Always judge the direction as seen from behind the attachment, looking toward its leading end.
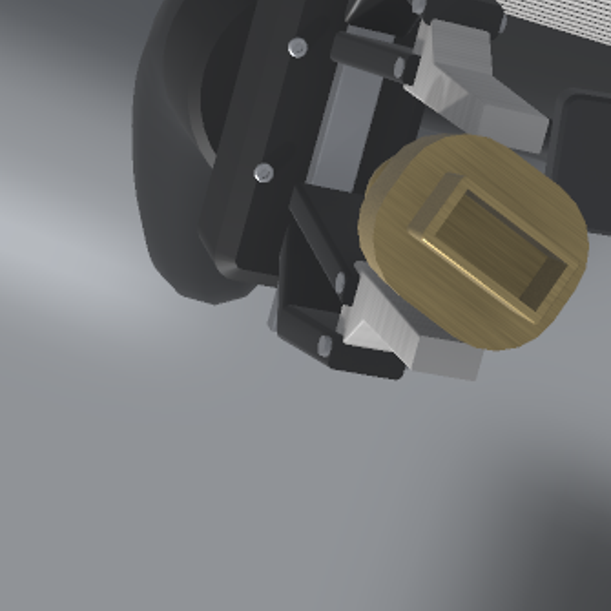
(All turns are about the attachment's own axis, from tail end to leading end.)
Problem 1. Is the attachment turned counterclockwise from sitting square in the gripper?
Yes
